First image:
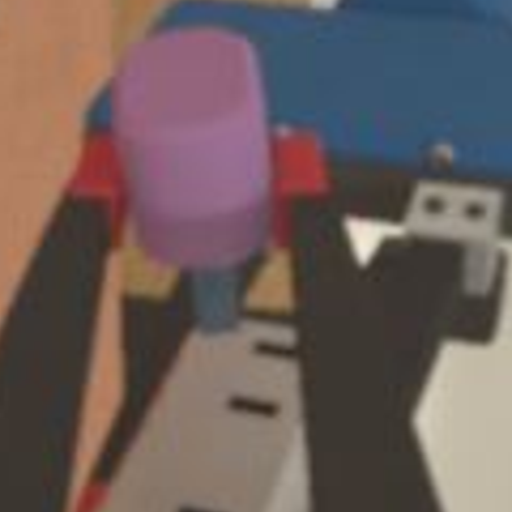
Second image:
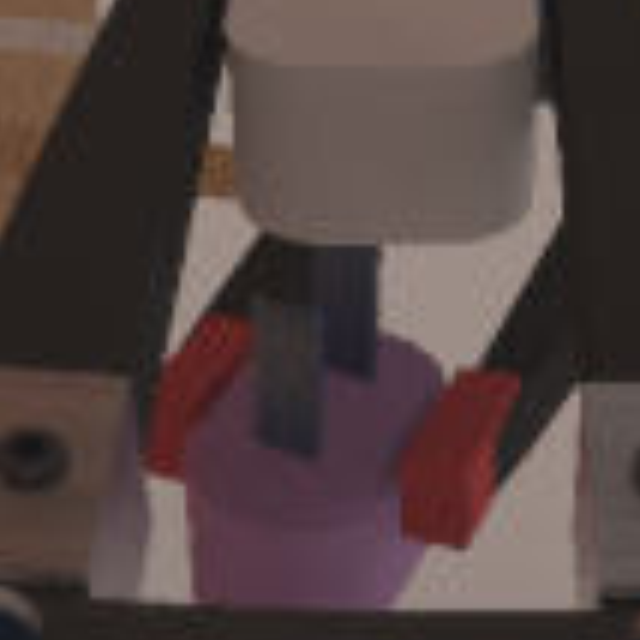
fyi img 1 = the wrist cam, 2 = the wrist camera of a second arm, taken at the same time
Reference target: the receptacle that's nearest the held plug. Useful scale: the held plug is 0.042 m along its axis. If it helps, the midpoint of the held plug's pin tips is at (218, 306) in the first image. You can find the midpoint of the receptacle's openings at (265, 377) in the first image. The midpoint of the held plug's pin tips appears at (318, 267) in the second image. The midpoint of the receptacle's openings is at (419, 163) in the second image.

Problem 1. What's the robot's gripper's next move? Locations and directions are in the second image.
Tilt the held plug's tail end 3 deg right, pivoting on its tip. Twist it 23 deg clockwise, as seen from its tail end. Move the held plug 10 mm right and 6 mm away from the camera. Then push it straight in.
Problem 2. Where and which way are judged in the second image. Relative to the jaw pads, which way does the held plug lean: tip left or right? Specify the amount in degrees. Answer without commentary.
5 deg right
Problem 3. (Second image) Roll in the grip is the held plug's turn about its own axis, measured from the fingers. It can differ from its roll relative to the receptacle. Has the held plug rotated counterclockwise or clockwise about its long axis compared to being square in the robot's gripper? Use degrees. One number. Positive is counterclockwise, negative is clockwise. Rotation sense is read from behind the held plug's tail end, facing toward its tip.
+4
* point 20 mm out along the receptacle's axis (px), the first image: (258, 281)
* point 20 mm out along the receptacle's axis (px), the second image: (421, 321)
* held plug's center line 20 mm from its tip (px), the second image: (318, 419)
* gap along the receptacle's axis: 8 mm
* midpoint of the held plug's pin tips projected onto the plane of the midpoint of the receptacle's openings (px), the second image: (315, 204)
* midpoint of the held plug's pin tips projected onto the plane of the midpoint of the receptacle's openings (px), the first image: (222, 341)
